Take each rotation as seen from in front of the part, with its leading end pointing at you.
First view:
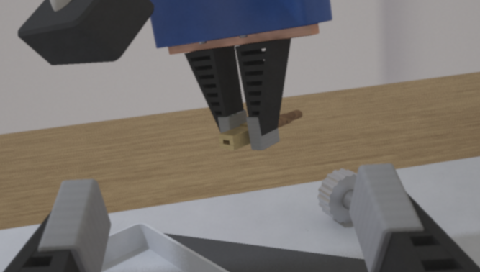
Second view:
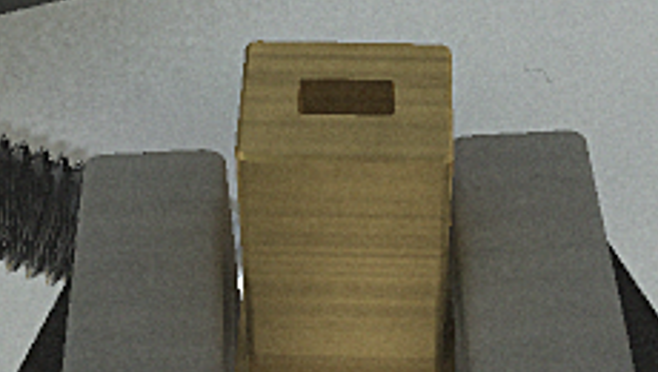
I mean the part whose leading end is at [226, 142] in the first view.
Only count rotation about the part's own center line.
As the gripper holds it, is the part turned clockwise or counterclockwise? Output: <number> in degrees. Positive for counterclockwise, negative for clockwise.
-4

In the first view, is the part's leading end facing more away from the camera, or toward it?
Toward
